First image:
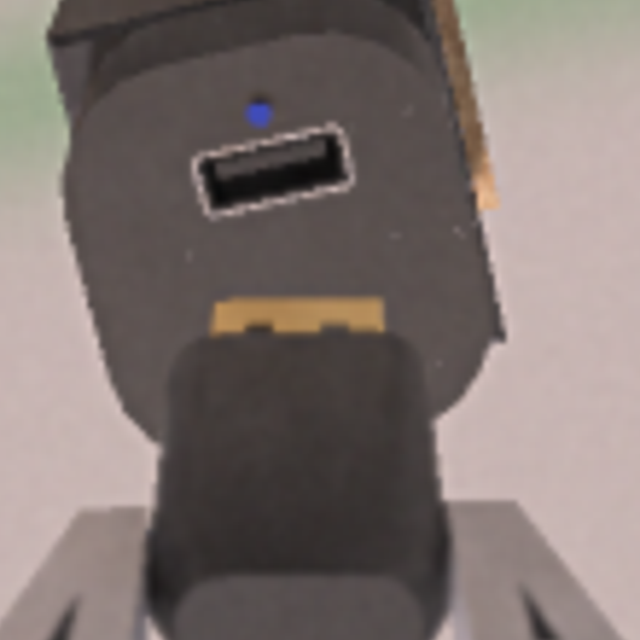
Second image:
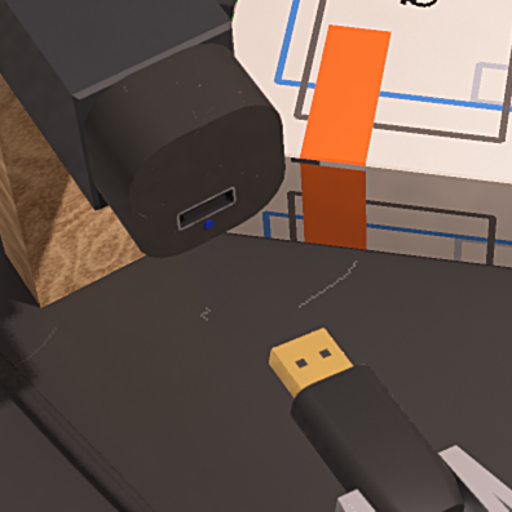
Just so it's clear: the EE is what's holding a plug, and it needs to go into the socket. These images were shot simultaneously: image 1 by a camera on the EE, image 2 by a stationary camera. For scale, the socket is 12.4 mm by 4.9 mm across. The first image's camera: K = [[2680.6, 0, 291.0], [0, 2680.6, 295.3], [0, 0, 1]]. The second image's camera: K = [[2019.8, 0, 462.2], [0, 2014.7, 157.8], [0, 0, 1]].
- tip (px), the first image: [297, 327]
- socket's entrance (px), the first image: [273, 171]
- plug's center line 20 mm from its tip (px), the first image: [298, 440]
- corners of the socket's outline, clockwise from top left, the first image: [196, 160], [337, 128], [350, 182], [209, 213]
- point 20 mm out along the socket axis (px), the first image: [270, 242]
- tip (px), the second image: [296, 344]
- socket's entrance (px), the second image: [206, 208]
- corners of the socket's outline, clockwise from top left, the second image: [178, 215], [232, 187], [234, 202], [180, 229]
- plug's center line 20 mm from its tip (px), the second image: [352, 419]
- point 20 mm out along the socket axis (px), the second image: [257, 278]
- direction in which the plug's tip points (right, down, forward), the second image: [-0.56, -0.65, 0.51]
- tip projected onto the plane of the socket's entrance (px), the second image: [197, 209]
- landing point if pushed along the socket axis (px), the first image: [298, 179]
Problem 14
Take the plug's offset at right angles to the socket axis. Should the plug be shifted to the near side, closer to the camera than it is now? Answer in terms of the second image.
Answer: No
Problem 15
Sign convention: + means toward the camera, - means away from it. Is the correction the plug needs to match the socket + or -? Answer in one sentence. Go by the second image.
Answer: The correction is -.
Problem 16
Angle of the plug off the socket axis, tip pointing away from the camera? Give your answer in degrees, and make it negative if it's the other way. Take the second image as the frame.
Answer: 2
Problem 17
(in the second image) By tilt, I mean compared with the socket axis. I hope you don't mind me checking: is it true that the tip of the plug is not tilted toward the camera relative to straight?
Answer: Yes
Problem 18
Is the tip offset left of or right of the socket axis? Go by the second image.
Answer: left
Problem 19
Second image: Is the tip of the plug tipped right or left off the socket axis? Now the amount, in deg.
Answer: left, 1 deg
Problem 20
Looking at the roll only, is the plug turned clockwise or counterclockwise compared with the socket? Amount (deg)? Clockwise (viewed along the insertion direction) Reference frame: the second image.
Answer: clockwise, 12 deg
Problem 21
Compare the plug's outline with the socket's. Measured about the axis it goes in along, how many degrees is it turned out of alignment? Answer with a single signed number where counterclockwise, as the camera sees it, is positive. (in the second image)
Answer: -12 degrees
